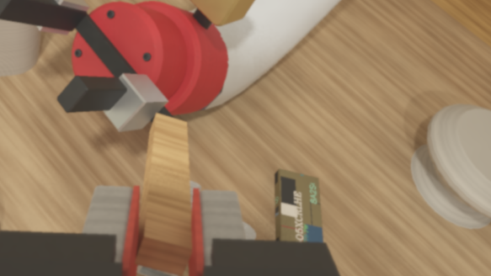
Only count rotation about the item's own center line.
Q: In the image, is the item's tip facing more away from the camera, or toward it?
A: away

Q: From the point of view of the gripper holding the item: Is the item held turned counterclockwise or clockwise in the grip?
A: clockwise

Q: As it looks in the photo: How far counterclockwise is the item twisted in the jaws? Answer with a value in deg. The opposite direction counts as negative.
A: -16
